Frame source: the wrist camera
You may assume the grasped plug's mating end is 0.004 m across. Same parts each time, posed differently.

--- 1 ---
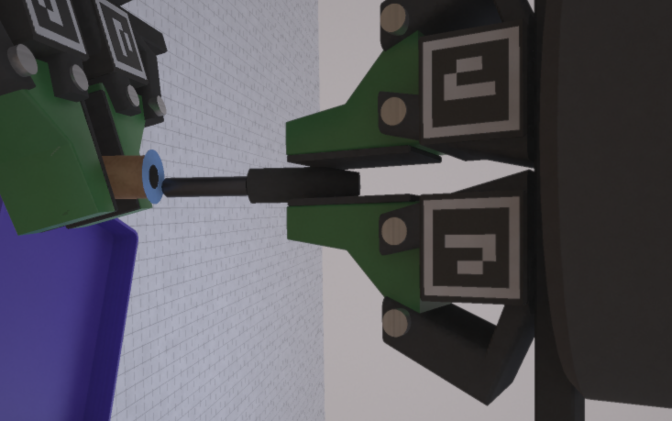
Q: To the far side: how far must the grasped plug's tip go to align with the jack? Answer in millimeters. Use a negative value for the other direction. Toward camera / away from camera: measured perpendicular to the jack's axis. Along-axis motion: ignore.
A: -5

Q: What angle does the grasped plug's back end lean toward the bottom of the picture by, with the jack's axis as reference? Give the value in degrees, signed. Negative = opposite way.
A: 0

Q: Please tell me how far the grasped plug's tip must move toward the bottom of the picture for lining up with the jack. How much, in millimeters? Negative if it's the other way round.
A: -2

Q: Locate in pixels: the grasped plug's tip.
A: [164, 187]

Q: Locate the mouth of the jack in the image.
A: [153, 176]

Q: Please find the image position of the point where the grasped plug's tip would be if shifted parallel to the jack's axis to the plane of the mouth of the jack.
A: [163, 187]

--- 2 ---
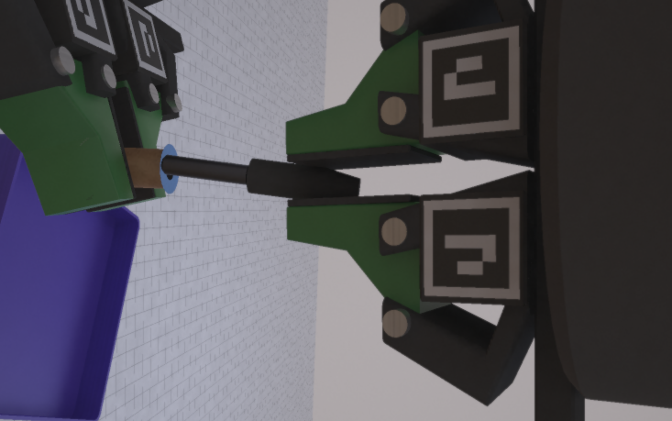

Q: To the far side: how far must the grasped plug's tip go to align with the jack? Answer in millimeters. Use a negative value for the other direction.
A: 7

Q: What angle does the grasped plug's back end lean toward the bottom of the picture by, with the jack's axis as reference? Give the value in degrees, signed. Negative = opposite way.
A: 5

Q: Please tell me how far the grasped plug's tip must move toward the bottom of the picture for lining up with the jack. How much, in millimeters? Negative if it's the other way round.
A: 1

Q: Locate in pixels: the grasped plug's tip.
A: [163, 164]

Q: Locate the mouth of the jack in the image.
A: [169, 169]

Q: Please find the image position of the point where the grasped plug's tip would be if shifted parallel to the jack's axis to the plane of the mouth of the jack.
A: [156, 163]

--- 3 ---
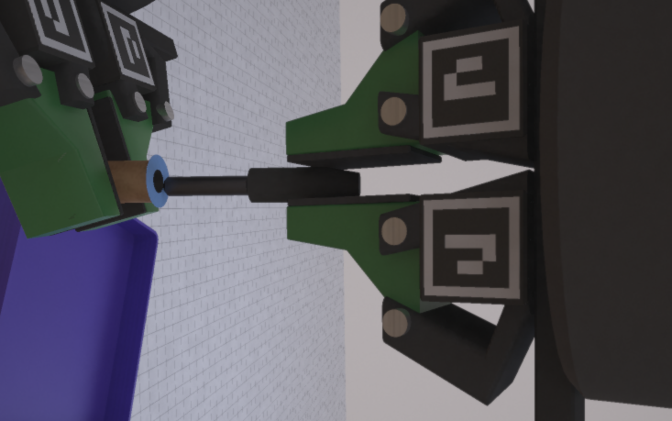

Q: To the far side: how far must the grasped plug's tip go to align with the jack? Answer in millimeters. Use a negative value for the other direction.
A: -3

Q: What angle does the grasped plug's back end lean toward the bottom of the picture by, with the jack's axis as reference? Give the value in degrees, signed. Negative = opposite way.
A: 0

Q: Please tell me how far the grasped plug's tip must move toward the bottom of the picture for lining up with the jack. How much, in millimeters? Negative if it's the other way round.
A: -1

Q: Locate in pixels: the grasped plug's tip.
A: [166, 186]

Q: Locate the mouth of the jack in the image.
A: [158, 181]

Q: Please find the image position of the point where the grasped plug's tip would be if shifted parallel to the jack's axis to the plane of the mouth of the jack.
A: [164, 186]

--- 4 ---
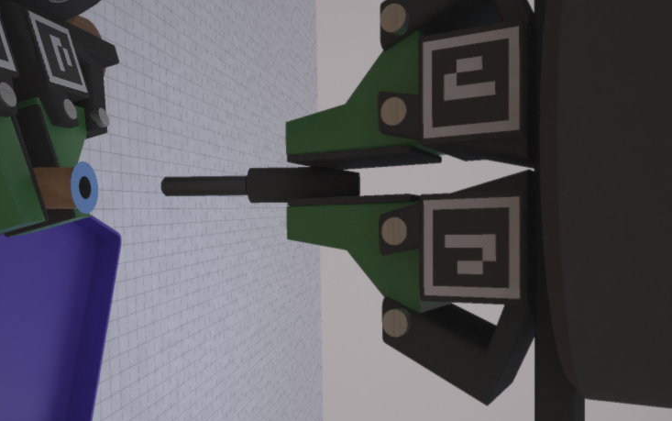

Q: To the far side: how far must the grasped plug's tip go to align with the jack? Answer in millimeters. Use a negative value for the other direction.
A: 0

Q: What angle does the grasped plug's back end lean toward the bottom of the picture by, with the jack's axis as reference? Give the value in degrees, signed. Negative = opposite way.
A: 0

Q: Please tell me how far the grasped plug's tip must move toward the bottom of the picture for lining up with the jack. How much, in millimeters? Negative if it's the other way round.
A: 0

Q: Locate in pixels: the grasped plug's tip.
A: [163, 186]

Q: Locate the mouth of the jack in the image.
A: [84, 187]

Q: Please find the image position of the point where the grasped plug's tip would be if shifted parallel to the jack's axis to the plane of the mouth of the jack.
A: [84, 187]

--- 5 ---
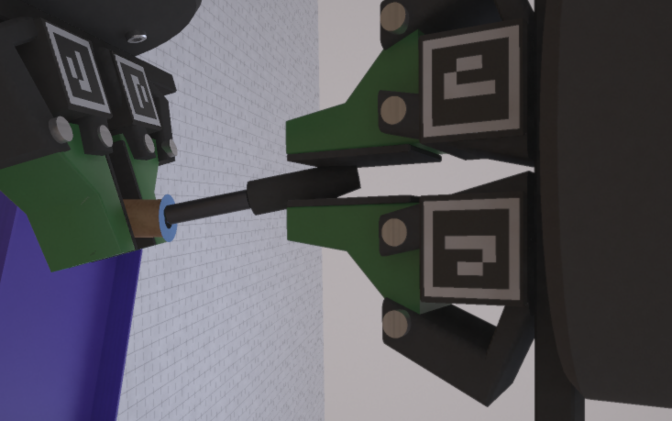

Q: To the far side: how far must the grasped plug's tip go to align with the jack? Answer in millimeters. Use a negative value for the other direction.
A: 11

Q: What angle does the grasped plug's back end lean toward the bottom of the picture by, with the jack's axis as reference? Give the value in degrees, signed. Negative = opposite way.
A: -10

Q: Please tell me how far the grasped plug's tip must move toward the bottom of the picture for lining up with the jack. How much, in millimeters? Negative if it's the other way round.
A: 1

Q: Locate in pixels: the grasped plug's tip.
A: [166, 215]

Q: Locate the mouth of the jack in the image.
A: [168, 218]

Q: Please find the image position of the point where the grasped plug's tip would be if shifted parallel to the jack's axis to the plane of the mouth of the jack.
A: [148, 215]

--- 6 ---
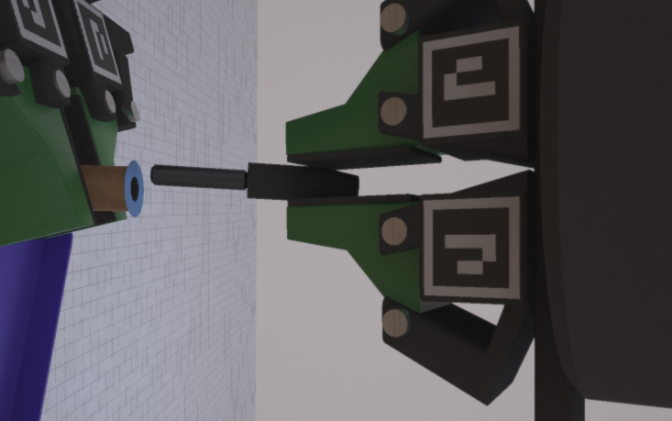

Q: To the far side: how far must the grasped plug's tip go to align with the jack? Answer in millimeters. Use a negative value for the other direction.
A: -2

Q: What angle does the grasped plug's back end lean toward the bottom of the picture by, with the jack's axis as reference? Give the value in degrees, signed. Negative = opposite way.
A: 2

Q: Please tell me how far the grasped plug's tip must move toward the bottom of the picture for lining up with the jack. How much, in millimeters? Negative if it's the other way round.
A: 3

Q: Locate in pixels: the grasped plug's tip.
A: [151, 174]

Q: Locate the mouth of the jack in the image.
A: [134, 189]

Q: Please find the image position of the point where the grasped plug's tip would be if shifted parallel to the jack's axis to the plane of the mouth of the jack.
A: [138, 174]
